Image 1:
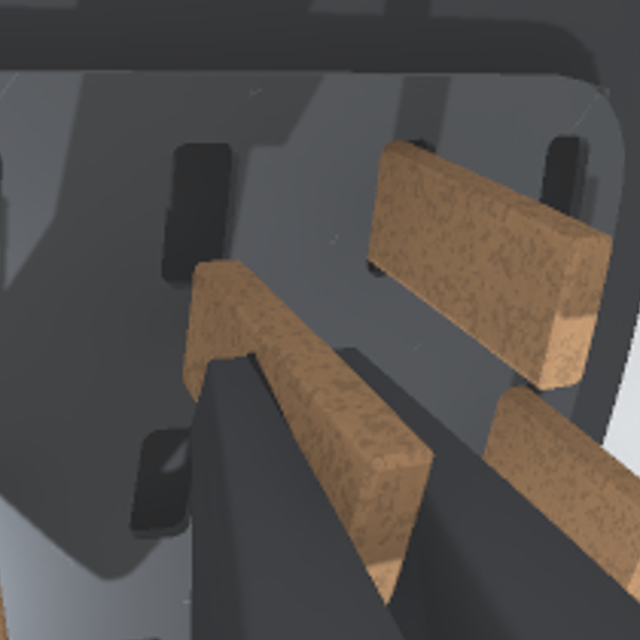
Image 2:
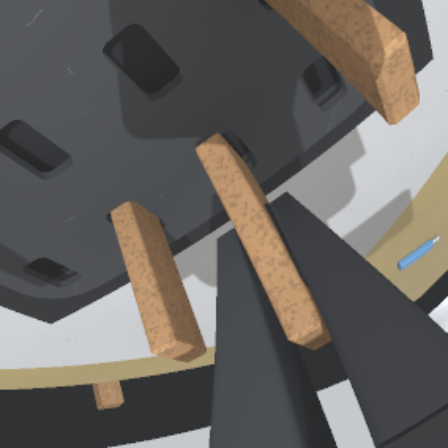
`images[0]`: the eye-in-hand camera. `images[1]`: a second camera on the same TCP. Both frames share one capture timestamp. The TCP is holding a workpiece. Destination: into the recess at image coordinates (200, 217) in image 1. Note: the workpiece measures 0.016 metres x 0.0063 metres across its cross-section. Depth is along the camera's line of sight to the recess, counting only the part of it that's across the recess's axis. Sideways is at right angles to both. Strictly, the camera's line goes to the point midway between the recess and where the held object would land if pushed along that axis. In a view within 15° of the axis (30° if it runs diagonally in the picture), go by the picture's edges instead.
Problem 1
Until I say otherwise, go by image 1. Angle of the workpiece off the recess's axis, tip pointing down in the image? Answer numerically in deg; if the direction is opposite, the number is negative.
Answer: +0.3
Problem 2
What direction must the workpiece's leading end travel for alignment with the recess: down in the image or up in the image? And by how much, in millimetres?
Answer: 11.2 mm up
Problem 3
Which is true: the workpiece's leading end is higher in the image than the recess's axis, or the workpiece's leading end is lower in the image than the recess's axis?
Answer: Lower
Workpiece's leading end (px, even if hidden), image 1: [211, 321]
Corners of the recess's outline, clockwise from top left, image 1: [171, 143], [240, 142], [226, 286], [159, 289]
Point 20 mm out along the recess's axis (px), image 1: [259, 274]
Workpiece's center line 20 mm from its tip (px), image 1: [271, 397]
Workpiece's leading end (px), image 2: [220, 155]
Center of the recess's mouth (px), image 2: [231, 157]
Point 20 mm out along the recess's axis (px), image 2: [266, 219]
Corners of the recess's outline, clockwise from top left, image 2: [199, 150], [230, 127], [260, 162], [232, 183]
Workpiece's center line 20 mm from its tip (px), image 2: [259, 225]
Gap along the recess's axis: 6.3 mm
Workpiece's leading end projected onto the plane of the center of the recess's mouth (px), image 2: [210, 136]
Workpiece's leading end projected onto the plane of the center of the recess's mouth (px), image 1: [195, 301]
